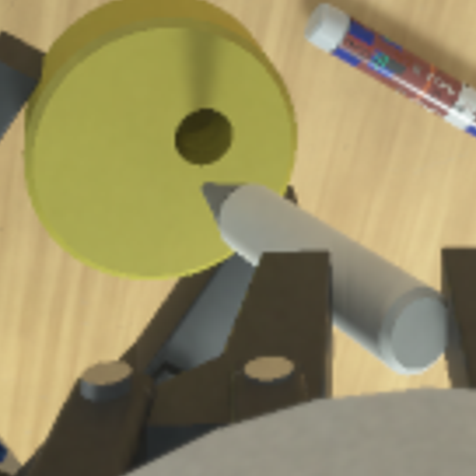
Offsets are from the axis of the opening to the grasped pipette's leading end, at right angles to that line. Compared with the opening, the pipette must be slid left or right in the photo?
Right

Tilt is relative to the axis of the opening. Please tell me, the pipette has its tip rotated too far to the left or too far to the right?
Too far to the left.

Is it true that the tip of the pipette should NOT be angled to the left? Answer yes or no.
yes

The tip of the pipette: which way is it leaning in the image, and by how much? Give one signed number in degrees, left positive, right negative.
15°

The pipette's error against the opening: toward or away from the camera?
Away
